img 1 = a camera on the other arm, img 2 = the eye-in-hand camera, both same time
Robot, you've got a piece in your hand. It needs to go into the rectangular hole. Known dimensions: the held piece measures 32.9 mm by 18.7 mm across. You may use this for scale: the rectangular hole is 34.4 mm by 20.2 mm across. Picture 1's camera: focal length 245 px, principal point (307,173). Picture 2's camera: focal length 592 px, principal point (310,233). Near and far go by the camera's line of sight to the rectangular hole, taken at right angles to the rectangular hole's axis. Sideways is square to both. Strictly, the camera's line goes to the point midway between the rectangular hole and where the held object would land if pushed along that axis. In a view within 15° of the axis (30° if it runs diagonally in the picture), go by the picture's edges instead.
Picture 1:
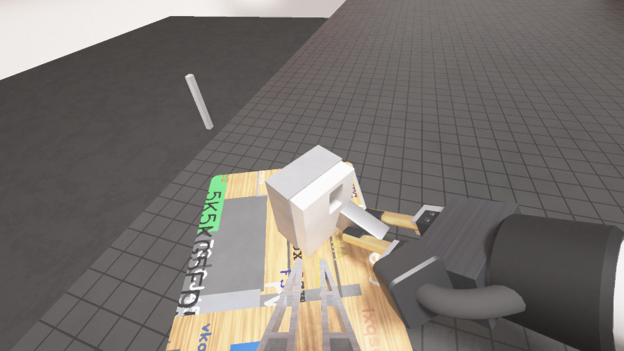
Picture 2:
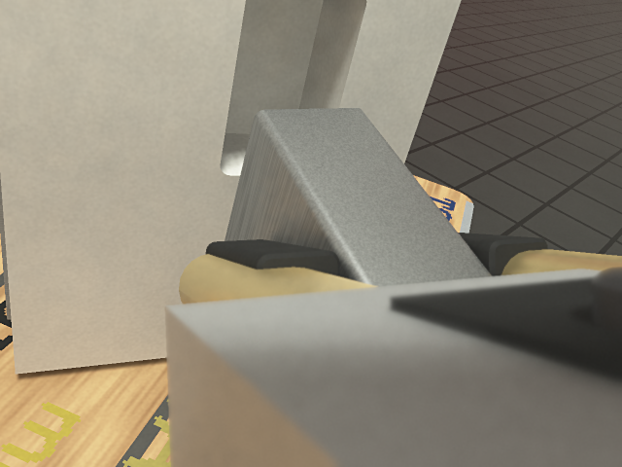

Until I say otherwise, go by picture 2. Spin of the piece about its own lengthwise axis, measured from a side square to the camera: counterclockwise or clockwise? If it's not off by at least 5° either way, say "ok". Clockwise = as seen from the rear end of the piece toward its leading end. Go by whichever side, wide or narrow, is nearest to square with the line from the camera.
clockwise

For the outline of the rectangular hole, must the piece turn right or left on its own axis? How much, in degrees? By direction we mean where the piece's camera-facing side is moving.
right, 1°

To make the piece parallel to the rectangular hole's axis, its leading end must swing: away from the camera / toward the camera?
away

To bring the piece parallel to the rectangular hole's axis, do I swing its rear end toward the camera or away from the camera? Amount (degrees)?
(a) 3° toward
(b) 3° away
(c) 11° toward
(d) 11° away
c

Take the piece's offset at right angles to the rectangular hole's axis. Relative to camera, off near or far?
Far

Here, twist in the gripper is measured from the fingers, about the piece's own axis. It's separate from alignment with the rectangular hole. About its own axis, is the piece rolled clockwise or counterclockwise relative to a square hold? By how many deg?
clockwise, 1°
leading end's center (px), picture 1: (342,213)
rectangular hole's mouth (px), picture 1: (335,199)
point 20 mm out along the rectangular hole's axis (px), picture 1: (351,210)
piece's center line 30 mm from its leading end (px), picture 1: (367,231)
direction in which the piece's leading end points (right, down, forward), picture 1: [-0.77, -0.52, 0.36]
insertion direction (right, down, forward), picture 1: [-0.69, -0.48, 0.54]
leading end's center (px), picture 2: (287,191)
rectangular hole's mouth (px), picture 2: (290,88)
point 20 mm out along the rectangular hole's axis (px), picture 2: (334,144)
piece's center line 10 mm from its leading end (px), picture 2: (311,232)
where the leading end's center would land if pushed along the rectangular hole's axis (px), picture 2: (268,159)
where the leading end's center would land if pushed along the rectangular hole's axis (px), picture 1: (334,208)

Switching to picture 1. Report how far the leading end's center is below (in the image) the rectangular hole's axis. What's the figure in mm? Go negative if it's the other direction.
8.2
